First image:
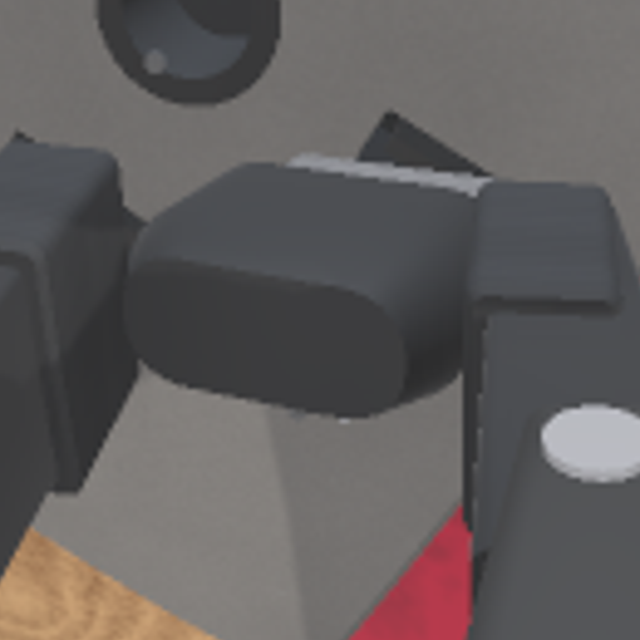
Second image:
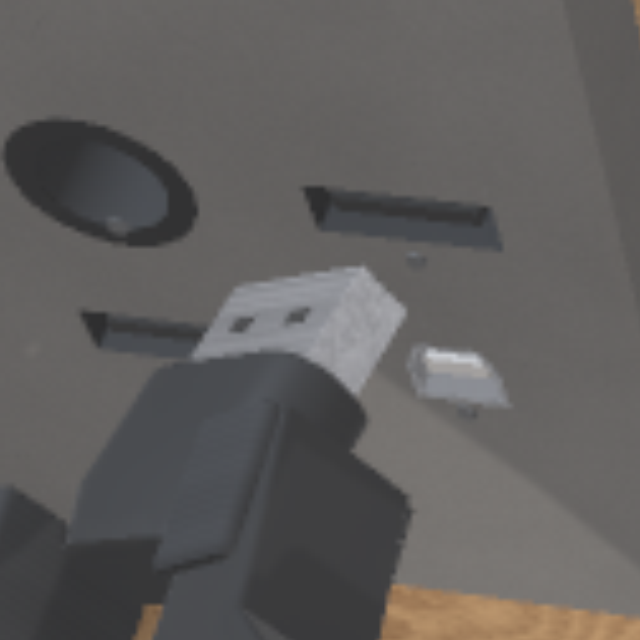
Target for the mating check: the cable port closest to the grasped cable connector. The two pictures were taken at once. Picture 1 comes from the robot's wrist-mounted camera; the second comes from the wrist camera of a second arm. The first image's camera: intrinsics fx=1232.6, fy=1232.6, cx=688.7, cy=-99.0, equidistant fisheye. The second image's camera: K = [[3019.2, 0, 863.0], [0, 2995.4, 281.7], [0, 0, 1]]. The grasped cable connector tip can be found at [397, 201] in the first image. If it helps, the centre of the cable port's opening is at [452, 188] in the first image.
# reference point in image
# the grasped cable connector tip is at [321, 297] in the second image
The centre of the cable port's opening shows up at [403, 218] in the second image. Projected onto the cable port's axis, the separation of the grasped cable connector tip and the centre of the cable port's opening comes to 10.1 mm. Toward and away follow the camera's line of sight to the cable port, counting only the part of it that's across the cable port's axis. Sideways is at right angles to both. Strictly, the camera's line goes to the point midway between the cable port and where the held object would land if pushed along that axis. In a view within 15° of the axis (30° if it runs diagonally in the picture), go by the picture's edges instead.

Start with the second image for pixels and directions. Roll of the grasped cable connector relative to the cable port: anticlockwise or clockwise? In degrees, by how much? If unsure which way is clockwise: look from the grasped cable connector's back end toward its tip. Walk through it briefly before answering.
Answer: Across its tip, its midline runs from [298, 274] to [344, 320]
Matched to the cable port, that would run from [313, 275] to [329, 318]
So it's rolled about 31° anticlockwise
Answer: Anticlockwise, 31°
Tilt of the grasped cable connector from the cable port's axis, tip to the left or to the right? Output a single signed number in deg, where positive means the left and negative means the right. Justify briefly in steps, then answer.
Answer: Tip at [321, 297]
30 mm back along its center line: [151, 569]
If it were straight, that would be at [208, 584]
The difference has a component of 58.8 px to the left
At about 12.34 px/mm, that's 58.8 / 12.34 = 4.8 mm
Its back end leans asin(4.8 / 30) = 9° that way, so its tip points to the right
Answer: -9
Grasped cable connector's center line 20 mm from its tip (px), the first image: [314, 283]
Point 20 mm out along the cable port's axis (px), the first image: [422, 287]
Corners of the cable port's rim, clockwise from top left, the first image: [388, 108], [552, 212], [514, 265], [352, 162]
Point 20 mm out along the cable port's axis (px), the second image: [335, 397]
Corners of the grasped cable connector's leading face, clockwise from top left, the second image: [236, 284], [363, 263], [409, 310], [281, 329]
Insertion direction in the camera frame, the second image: [0.20, -0.79, 0.58]
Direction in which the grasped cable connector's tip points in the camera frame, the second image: [0.37, -0.75, 0.55]
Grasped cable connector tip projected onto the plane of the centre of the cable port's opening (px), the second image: [356, 209]
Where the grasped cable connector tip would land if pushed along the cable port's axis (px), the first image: [415, 158]
